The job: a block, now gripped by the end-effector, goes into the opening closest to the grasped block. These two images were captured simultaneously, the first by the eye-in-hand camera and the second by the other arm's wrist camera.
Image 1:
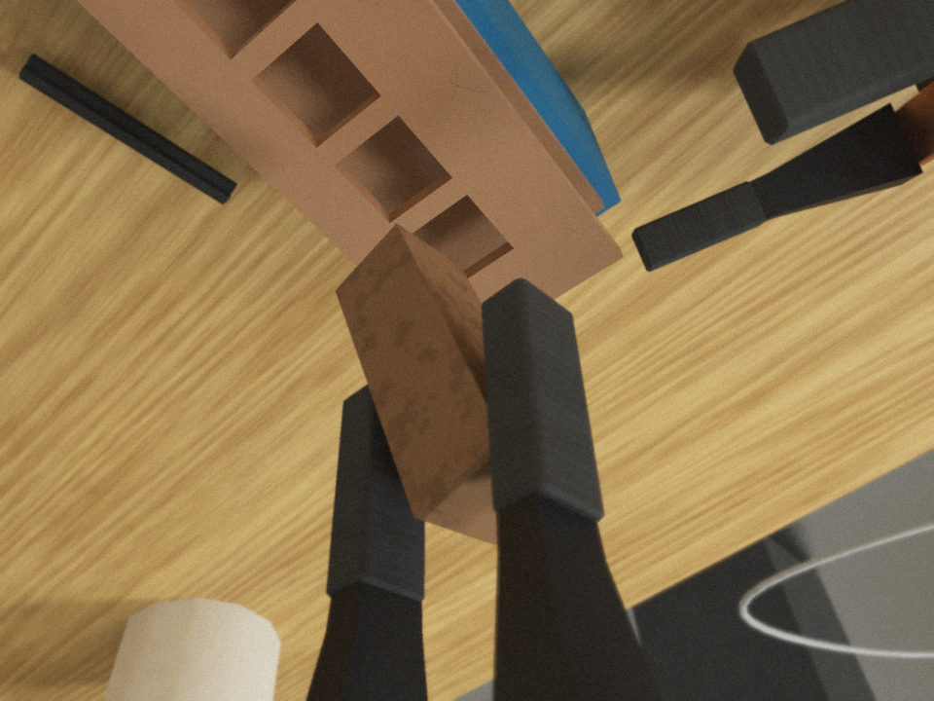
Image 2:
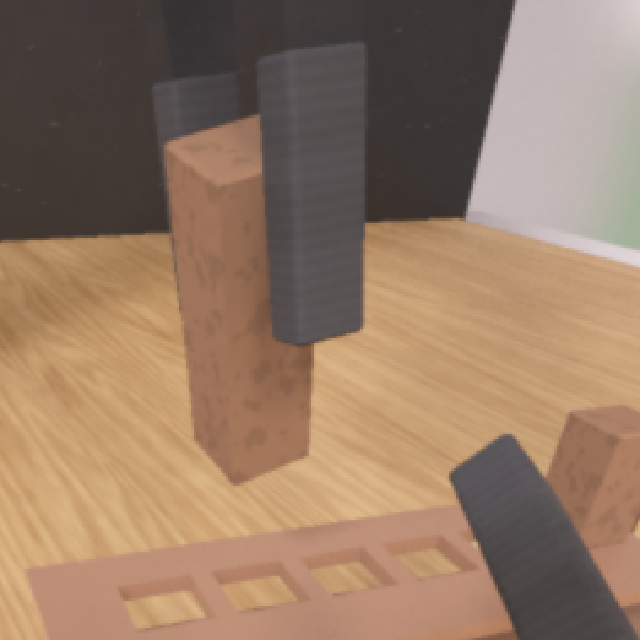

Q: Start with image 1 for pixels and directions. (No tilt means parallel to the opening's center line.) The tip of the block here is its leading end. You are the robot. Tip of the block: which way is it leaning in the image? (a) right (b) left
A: b
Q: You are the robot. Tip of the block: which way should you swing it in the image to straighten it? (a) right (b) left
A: a
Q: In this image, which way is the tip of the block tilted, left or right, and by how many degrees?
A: Left, 16 degrees
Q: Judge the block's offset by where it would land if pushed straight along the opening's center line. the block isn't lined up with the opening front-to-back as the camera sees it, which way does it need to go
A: forward, toward the camera
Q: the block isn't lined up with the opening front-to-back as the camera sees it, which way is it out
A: back, away from the camera
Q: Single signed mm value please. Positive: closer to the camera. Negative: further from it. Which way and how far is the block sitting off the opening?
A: -3.8
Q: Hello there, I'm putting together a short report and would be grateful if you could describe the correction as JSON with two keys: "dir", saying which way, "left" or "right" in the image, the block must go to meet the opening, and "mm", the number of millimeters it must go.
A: {"dir": "left", "mm": 1.5}
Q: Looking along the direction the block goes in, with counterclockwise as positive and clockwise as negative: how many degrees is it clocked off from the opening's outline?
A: 7°
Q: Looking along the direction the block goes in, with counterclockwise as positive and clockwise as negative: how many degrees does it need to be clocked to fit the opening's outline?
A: -7°
